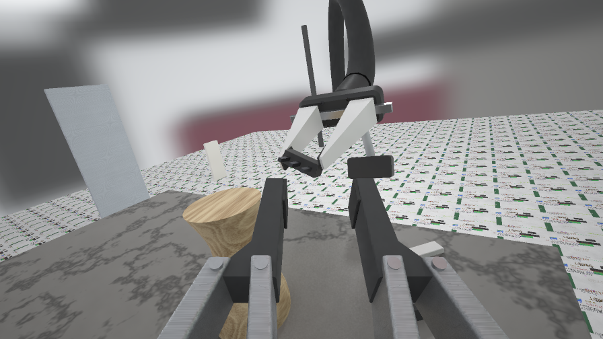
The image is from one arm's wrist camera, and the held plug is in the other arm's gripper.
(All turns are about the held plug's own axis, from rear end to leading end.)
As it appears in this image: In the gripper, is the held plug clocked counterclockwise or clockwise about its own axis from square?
Clockwise

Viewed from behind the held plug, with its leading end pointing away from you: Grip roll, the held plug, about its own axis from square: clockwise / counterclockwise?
Counterclockwise

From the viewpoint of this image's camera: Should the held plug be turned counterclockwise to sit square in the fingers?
Yes

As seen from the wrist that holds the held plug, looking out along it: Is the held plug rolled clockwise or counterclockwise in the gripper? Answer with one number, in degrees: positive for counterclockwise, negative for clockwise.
+25
